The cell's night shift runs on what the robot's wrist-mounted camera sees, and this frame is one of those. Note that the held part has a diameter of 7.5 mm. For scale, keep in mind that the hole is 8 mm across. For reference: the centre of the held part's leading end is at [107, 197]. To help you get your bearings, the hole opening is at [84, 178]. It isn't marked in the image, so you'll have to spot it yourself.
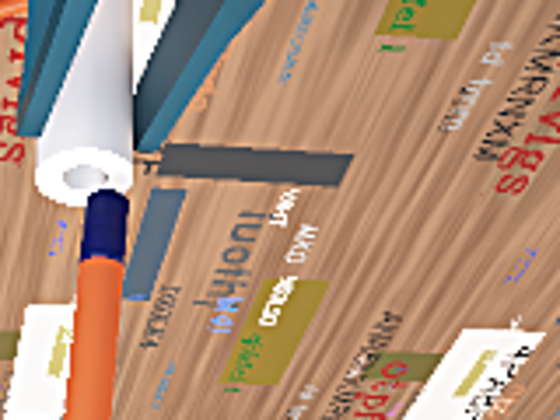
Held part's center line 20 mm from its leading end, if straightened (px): [107, 300]
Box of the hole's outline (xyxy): [61, 164, 107, 191]
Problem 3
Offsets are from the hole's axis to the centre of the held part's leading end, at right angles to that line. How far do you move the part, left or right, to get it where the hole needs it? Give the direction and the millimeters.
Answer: 4 mm left
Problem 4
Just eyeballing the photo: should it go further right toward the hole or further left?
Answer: It should go further left.
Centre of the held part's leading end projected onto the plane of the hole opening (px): [107, 180]
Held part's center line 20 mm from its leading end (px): [98, 302]
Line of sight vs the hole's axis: 55 deg
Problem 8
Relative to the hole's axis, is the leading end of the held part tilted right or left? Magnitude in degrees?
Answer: Right, 4 deg
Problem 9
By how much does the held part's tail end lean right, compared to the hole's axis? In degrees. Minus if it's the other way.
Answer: -4
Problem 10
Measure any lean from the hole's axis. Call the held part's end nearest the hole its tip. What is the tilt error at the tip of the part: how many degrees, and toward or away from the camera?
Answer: 2° toward the camera
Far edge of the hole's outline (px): [84, 191]
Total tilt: 5 deg
